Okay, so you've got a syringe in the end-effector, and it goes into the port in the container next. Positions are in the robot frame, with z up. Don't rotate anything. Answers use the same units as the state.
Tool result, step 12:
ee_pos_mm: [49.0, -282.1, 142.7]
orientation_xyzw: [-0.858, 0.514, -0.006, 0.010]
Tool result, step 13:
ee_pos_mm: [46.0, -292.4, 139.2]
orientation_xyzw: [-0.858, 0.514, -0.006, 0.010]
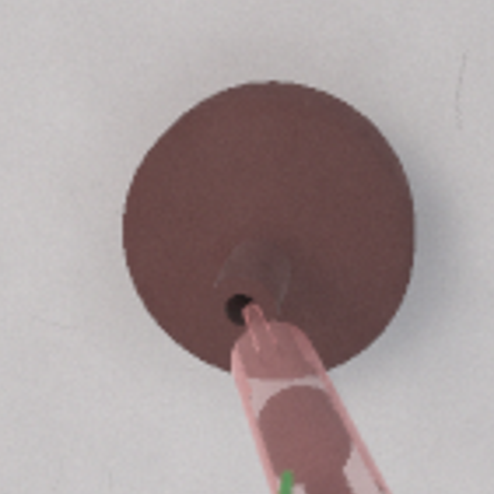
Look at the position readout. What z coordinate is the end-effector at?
139.2 mm
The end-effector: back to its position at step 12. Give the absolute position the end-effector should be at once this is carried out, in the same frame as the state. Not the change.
[49.0, -282.1, 142.7]
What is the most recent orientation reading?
[-0.858, 0.514, -0.006, 0.010]
